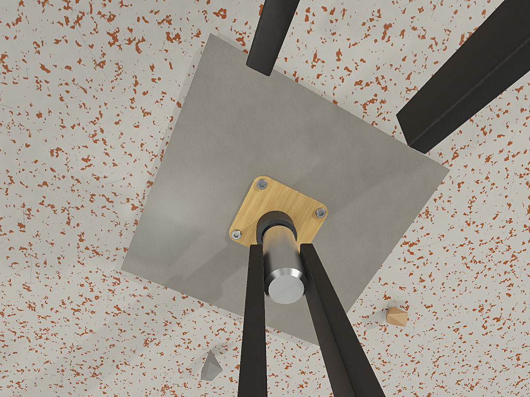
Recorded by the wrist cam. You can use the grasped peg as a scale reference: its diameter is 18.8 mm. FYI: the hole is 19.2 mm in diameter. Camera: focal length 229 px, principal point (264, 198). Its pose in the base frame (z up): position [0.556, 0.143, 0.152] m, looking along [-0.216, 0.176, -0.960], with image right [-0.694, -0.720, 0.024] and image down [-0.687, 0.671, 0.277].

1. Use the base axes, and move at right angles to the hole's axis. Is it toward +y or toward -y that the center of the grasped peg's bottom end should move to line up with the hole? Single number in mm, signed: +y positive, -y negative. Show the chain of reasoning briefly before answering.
Move to the right ≈ -0.9 mm, along [-0.56, -0.83, 0.00]
Move away from the viewer ≈ 1.3 mm, along [-0.83, 0.56, 0.00]
y: -0.9 × -0.83 + 1.3 × 0.56 = 1.5 mm
Answer: 1.5
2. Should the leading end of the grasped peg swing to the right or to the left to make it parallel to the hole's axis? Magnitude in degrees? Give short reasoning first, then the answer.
Leading end at (278, 238)
30 mm back along its center line: (283, 269)
If it were straight, that would be at (283, 266)
The difference has a component of 0.9 px to the left
At about 2.13 px/mm, that's 0.9 / 2.13 = 0.4 mm
Its rear end leans asin(0.4 / 30) = 1° that way, so its leading end points to the right
Answer: 1° left
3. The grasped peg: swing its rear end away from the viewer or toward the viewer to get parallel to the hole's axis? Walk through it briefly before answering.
Leading end at (278, 238)
30 mm back along its center line: (283, 269)
If it were straight, that would be at (283, 266)
The difference has a component of 2.8 px away from the viewer
At about 1.86 px/mm, that's 2.8 / 1.86 = 1.5 mm
Its rear end leans asin(1.5 / 30) = 3° that way, so its leading end points toward the viewer
Answer: Toward
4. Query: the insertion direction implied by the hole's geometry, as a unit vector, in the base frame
[0.00, 0.00, -1.00]
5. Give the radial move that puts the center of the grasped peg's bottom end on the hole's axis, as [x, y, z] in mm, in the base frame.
[-0.6, 1.5, 0.0]
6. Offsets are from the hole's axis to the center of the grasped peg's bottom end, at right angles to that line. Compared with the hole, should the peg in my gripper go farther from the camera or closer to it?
It should go farther from the camera.
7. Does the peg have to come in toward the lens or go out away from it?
out
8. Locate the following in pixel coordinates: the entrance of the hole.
(276, 237)
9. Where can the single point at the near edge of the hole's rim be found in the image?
(274, 223)
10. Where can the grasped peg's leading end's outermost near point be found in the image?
(276, 227)
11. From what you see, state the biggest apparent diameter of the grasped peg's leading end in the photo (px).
25
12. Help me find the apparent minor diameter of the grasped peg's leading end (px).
22
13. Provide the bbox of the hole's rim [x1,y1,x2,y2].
[261, 223, 292, 251]
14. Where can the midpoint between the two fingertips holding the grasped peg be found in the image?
(281, 259)
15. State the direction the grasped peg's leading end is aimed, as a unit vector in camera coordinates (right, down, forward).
[-0.02, -0.33, 0.95]
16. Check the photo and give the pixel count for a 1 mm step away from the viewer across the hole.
1.5
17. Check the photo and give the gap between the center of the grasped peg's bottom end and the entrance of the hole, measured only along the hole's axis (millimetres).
4.3
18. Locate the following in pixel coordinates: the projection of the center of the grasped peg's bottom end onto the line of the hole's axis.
(277, 240)
